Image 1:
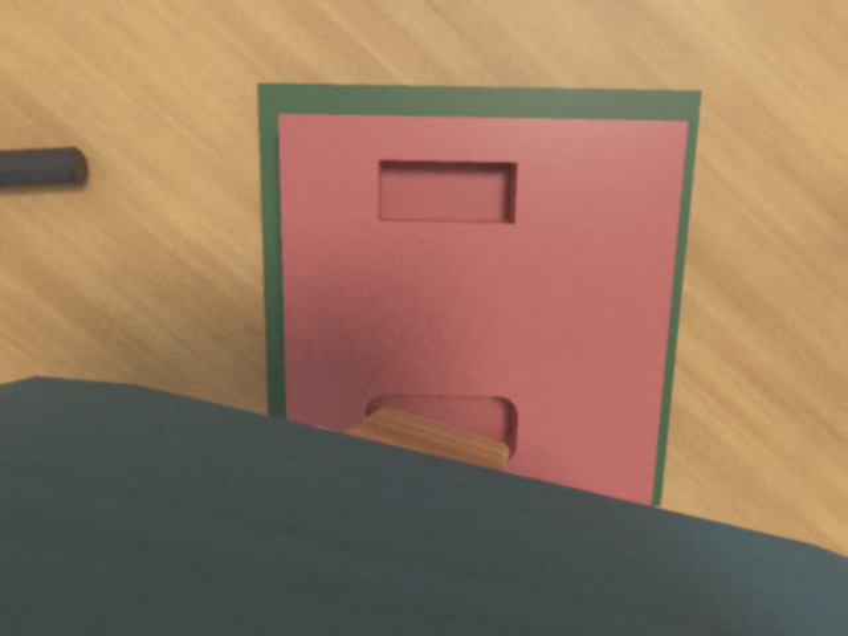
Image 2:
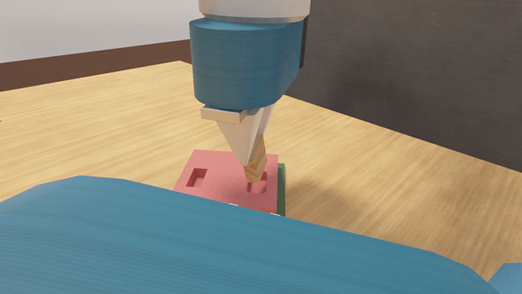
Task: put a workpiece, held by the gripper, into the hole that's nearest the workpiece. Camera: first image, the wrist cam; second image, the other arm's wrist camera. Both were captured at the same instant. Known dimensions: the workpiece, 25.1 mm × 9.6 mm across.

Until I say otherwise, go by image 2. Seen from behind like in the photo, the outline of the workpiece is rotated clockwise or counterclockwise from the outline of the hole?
clockwise
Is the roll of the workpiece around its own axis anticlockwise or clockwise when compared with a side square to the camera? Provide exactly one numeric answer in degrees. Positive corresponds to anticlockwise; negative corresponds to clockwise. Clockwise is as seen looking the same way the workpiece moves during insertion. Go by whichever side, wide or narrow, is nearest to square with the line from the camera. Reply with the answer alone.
-24.4
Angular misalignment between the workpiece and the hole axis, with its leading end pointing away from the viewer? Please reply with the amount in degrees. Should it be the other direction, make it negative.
10.7
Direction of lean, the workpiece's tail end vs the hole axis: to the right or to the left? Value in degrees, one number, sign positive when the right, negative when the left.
-9.8
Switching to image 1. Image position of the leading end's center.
(437, 449)
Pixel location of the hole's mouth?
(441, 429)
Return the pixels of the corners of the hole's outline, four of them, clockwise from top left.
(365, 393), (519, 396), (515, 465), (365, 462)
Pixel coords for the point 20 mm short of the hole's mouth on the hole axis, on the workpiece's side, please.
(443, 474)
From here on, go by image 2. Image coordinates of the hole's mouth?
(257, 181)
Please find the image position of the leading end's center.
(257, 170)
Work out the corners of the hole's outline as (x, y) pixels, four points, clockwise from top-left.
(249, 169), (267, 171), (265, 194), (245, 192)
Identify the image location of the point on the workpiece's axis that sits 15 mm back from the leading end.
(254, 155)
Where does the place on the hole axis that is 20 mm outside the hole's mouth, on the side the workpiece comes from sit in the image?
(258, 158)
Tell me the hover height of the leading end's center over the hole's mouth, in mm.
10.2
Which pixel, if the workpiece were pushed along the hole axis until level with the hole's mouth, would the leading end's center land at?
(256, 181)
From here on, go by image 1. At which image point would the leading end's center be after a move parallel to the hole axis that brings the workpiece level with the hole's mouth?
(436, 428)
